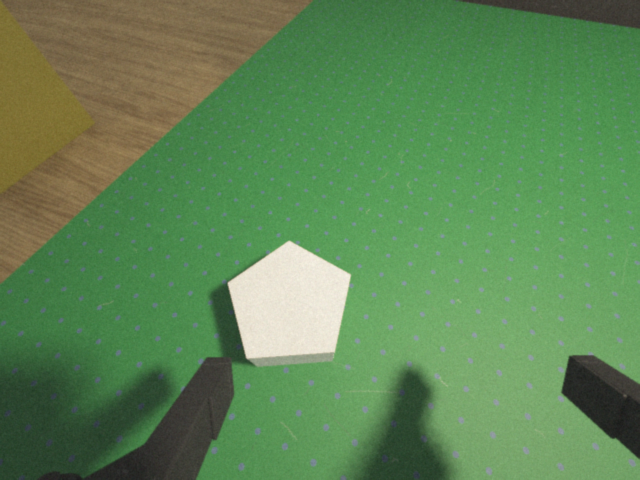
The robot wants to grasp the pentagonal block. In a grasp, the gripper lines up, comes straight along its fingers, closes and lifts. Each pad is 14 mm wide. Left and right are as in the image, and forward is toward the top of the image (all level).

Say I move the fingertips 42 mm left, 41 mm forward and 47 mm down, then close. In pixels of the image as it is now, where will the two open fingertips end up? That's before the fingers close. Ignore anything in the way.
(190, 304) and (391, 302)

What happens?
It's held firmly, and lifts cleanly.

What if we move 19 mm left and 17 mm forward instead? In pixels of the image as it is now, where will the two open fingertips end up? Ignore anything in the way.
(189, 323) and (491, 321)

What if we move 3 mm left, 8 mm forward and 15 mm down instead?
(238, 358) and (519, 356)
